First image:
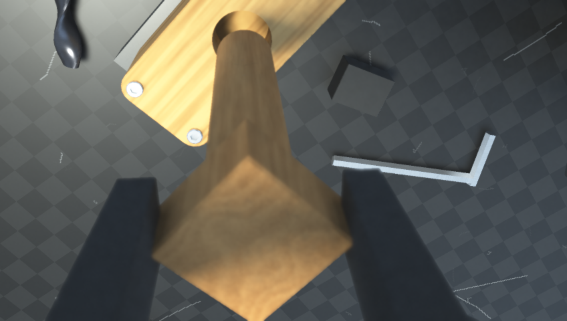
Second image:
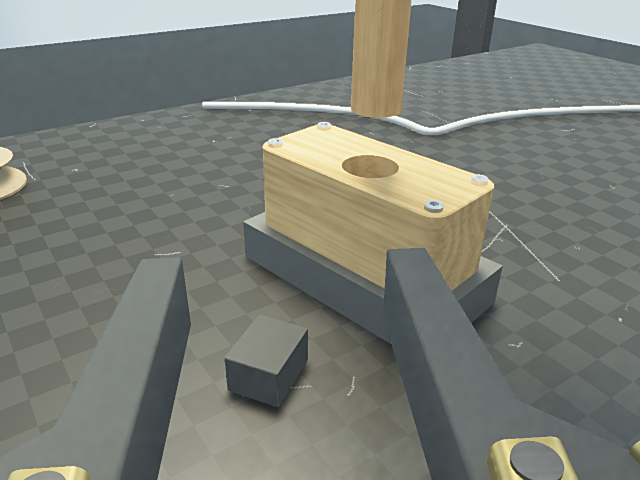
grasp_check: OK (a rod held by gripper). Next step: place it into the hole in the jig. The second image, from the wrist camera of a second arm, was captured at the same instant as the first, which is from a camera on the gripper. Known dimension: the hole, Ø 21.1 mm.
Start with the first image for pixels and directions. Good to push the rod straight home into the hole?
Yes. It's lined up and straight, so push it straight in.
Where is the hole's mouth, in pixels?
(242, 40)
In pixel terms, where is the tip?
(244, 57)
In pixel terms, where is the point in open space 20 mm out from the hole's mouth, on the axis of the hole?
(242, 57)
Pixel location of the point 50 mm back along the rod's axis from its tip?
(247, 120)
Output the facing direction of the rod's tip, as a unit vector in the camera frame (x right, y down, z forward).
[-0.08, -0.47, 0.88]
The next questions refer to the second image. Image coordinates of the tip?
(376, 109)
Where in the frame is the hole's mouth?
(370, 166)
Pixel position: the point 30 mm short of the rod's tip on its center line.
(382, 17)
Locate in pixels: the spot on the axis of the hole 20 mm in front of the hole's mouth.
(373, 113)
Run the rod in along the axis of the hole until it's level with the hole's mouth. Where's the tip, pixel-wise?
(372, 166)
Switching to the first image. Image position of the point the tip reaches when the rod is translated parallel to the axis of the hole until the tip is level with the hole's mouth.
(243, 38)
